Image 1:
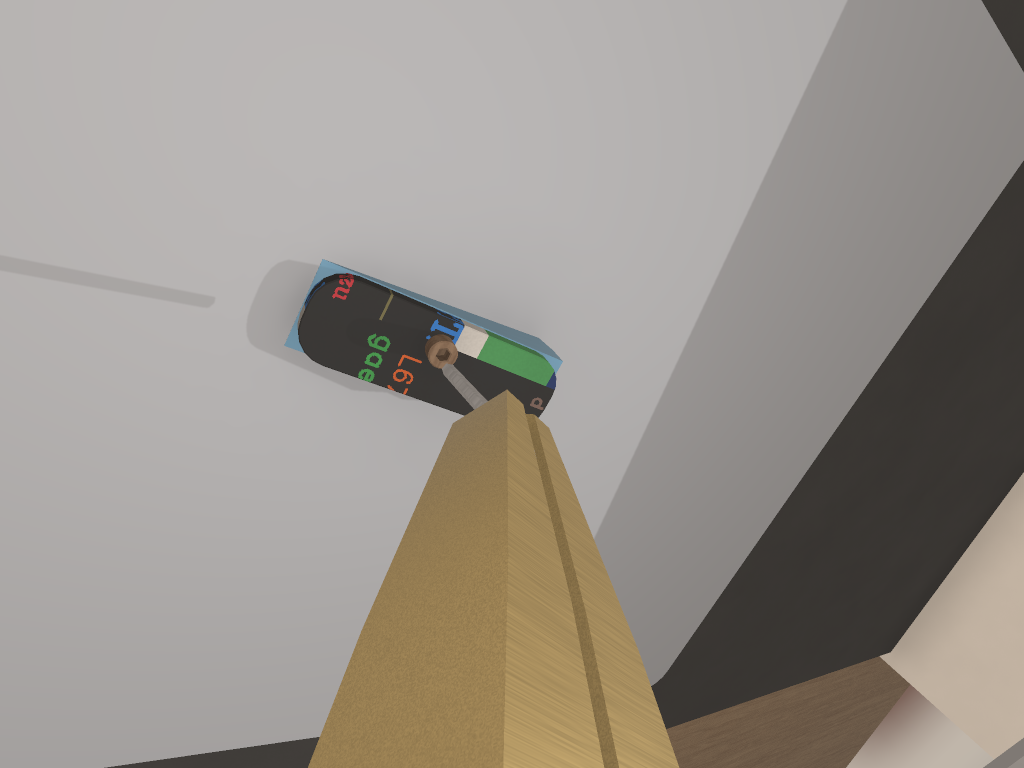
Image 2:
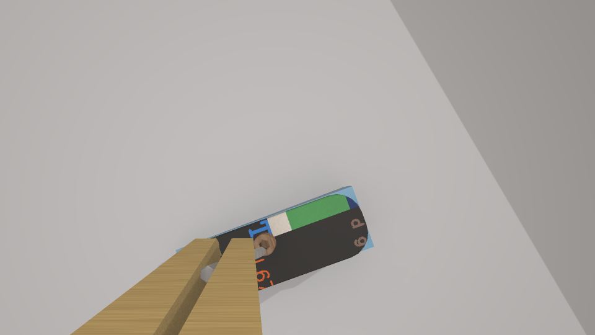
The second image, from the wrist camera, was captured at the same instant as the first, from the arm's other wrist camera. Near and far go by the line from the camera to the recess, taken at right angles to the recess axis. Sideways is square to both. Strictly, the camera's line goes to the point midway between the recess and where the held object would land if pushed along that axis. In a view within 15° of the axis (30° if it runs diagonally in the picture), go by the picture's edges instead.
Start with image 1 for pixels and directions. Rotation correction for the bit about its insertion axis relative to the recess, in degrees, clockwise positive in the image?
-19

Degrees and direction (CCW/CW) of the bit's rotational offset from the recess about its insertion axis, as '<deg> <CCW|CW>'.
19 CW

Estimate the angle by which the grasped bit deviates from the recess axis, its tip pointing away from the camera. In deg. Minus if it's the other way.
5

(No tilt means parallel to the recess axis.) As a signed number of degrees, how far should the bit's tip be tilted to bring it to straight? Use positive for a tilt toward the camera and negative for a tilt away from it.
+5°

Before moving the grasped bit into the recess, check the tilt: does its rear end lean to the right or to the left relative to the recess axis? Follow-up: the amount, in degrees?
right, 6 degrees

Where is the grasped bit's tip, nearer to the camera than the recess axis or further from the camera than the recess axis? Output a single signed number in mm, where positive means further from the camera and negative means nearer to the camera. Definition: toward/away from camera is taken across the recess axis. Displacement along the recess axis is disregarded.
0.6
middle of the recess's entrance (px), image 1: (443, 355)
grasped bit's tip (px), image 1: (447, 369)
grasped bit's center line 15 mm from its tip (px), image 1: (463, 385)
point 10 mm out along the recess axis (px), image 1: (450, 369)
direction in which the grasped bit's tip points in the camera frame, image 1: [-0.36, -0.32, 0.88]
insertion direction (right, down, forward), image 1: [-0.30, -0.43, 0.85]
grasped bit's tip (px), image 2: (261, 251)
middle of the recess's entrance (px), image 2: (263, 245)
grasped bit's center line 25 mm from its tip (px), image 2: (246, 258)
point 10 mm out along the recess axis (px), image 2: (260, 250)
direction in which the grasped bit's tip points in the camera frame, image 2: [0.08, 0.15, 0.98]
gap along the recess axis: 8.0 mm
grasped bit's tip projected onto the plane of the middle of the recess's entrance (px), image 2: (264, 247)
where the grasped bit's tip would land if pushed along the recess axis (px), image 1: (442, 358)
